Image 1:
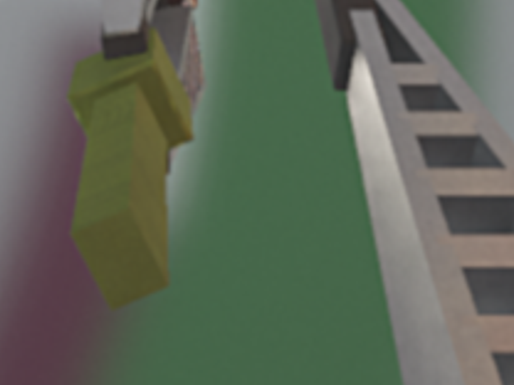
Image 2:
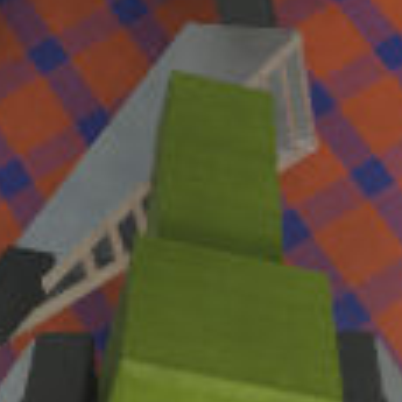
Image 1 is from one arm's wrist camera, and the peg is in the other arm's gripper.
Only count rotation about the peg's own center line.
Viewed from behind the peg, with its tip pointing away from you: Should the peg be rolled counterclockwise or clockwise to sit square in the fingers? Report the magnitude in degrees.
15° counterclockwise
